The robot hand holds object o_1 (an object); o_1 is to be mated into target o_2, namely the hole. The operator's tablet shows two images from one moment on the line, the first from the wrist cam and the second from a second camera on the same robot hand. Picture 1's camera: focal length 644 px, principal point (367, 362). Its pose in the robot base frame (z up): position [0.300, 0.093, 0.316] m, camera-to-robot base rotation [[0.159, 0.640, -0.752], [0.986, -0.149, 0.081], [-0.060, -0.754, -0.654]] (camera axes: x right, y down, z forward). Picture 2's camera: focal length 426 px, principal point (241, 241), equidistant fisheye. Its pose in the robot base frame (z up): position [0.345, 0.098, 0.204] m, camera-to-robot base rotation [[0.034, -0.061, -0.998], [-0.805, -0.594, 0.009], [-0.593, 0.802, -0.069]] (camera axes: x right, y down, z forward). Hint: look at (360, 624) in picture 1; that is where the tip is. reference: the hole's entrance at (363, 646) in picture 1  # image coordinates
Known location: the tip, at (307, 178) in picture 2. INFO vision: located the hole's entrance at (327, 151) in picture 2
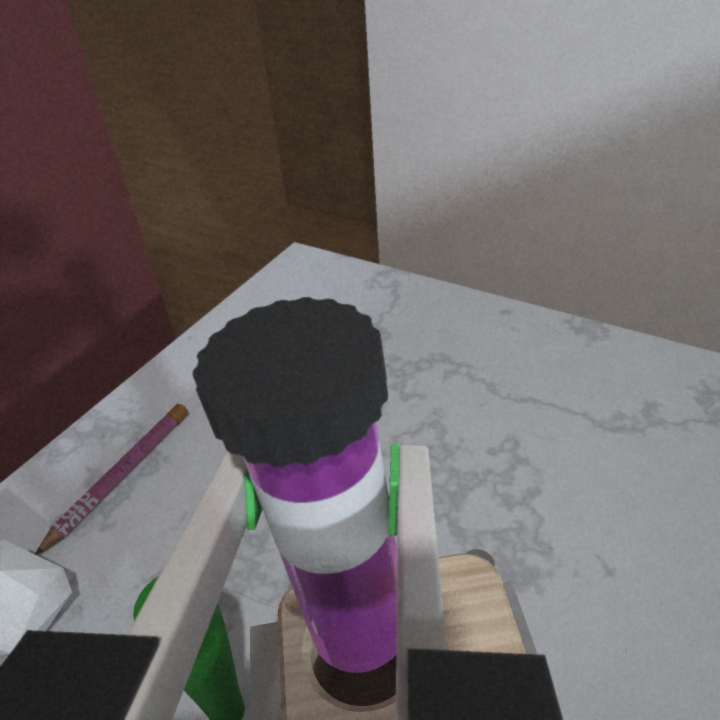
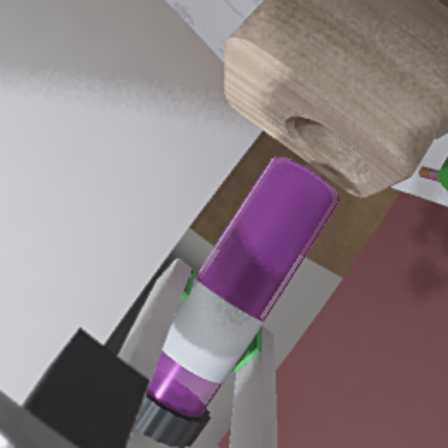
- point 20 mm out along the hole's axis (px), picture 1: (357, 605)
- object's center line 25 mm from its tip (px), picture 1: (344, 566)
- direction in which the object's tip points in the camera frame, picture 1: [0.12, 0.75, 0.65]
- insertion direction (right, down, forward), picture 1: [0.06, 0.75, 0.65]
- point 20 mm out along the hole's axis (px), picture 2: (288, 203)
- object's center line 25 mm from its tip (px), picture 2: (261, 250)
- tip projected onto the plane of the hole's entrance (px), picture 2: (326, 151)
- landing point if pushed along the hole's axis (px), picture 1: (363, 645)

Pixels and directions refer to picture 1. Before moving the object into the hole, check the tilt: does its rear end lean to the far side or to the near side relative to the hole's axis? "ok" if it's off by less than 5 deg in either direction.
ok

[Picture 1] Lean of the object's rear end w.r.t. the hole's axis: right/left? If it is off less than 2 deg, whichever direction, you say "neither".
left

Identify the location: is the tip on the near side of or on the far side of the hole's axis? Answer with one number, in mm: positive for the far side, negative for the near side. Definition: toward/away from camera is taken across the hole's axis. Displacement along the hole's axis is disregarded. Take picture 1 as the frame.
+0.2
